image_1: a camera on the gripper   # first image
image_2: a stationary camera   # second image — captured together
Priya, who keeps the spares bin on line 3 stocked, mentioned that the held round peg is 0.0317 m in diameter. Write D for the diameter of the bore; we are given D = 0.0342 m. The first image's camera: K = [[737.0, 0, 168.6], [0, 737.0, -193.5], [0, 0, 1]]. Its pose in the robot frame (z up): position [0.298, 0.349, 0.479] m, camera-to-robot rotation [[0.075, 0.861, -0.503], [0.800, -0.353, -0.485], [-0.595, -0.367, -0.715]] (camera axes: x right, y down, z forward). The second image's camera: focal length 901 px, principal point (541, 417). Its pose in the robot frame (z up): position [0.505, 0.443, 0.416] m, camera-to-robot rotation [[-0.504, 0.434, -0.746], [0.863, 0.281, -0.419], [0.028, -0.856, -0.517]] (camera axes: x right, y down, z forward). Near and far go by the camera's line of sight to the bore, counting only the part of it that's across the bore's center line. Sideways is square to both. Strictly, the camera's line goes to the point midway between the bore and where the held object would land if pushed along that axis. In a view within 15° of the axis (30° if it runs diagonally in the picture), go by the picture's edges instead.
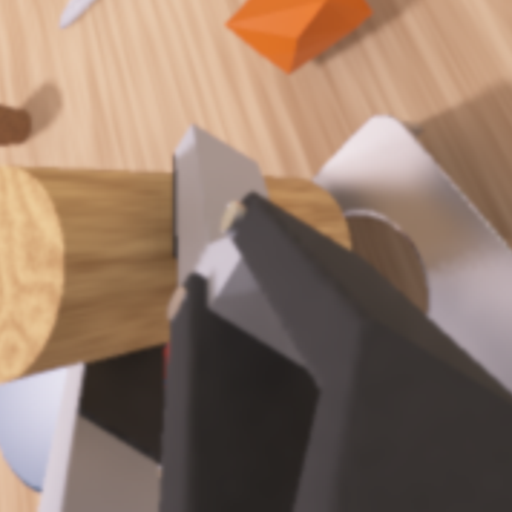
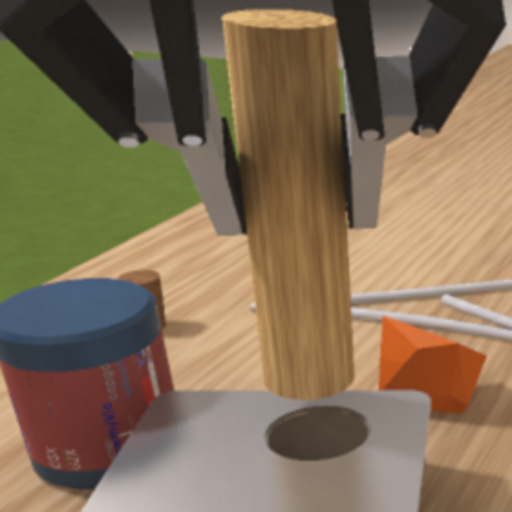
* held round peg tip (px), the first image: (297, 238)
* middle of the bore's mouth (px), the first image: (367, 283)
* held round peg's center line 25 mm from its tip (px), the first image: (256, 242)
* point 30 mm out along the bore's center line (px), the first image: (319, 294)
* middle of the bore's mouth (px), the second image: (318, 431)
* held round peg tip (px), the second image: (309, 377)
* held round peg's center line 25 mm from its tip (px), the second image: (304, 313)
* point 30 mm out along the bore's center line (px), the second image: (308, 354)
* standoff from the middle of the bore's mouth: 1.20 cm
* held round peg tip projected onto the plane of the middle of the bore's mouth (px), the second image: (313, 406)
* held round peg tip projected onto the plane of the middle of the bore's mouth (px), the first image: (316, 236)
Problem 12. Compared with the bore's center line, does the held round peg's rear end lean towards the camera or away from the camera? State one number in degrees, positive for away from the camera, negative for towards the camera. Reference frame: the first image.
-2
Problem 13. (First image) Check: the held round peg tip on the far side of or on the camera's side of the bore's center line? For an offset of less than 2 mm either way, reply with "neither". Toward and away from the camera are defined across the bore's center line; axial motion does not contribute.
far side
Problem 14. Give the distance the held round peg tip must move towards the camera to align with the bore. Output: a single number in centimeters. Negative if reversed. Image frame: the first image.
1.24
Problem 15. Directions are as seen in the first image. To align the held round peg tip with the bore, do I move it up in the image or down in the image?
down
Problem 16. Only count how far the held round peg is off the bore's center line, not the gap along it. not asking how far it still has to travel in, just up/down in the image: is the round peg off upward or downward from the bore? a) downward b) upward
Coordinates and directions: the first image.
b
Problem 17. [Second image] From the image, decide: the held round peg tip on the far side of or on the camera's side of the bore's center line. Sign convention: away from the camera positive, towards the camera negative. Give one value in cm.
1.81
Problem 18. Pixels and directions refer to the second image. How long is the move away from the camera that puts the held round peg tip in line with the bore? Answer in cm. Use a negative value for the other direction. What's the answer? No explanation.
-1.81
